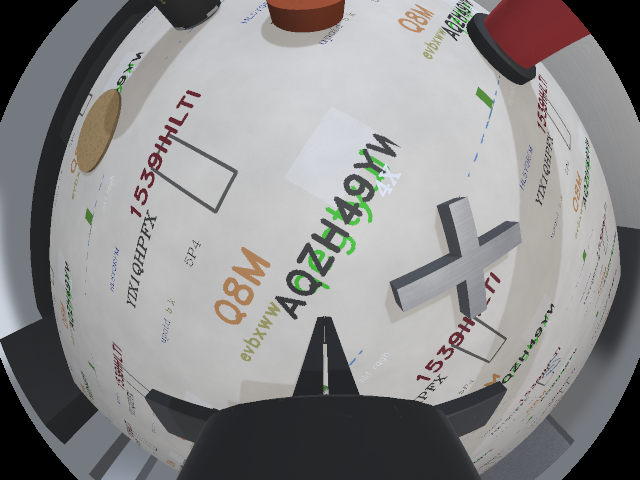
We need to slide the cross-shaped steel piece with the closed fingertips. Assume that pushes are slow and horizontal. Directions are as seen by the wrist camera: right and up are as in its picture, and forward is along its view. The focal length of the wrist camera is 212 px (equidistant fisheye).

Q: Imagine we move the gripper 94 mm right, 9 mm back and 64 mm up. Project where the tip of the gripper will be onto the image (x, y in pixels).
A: (466, 216)

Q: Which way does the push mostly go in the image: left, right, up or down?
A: right

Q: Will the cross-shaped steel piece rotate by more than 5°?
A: Yes
